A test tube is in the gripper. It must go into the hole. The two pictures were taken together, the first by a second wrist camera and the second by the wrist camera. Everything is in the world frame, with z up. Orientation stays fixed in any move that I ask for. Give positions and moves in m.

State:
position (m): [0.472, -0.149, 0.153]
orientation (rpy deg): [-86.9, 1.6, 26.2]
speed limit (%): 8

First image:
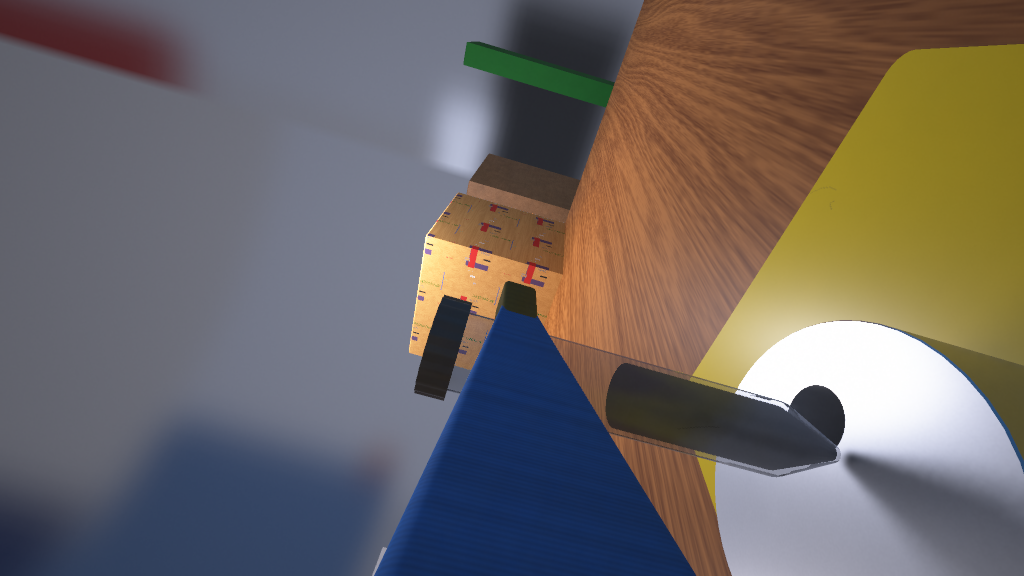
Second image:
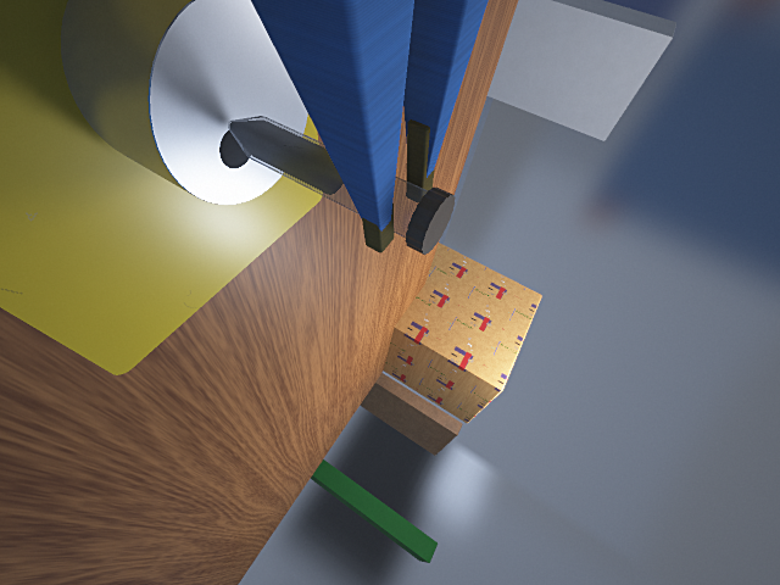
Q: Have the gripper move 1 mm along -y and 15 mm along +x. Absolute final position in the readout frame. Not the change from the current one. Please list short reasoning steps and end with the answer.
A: Now at [0.472, -0.149, 0.153]
Move by [0.015, -0.001, 0.000]
x: 0.472 + 0.015 = 0.487
y: -0.149 - 0.001 = -0.150
z: 0.153 + 0.000 = 0.153
Final answer: [0.487, -0.150, 0.153]
